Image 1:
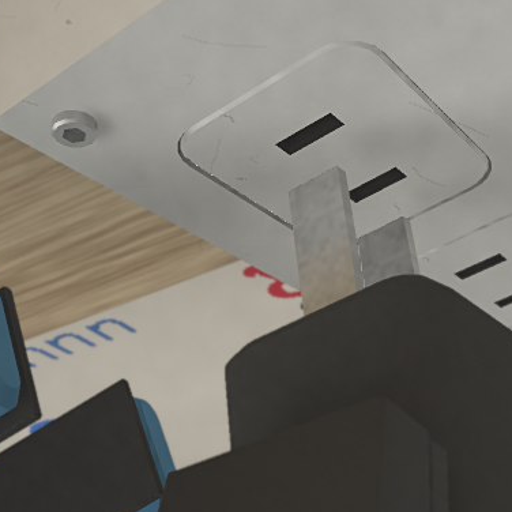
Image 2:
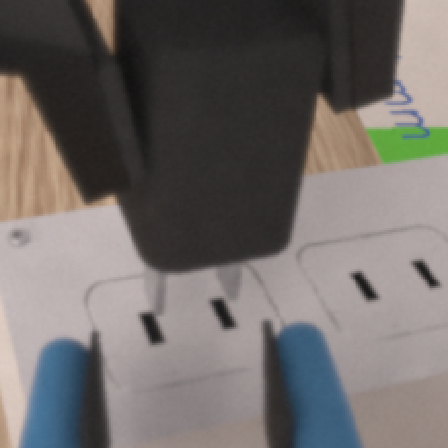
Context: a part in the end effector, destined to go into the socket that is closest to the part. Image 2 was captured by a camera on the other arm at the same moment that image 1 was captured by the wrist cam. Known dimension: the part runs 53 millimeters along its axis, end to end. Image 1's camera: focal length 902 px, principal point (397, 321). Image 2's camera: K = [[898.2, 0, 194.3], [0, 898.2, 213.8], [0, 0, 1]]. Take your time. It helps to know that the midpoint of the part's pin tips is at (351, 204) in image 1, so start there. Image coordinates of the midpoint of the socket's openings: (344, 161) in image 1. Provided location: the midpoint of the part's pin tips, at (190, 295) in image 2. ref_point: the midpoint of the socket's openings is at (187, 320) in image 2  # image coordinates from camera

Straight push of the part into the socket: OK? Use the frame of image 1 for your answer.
Yes. It's lined up and straight, so slide it straight in.
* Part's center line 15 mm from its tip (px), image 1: (371, 326)
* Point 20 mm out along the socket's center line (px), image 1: (370, 318)
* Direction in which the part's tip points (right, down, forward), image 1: [-0.16, -0.88, 0.45]
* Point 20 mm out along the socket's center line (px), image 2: (197, 231)
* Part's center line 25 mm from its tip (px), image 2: (202, 176)
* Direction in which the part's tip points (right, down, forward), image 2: [-0.07, 0.76, 0.65]
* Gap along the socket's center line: 5.9 mm
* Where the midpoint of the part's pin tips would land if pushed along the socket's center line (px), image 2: (187, 320)
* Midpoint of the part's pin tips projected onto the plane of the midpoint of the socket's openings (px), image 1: (344, 161)
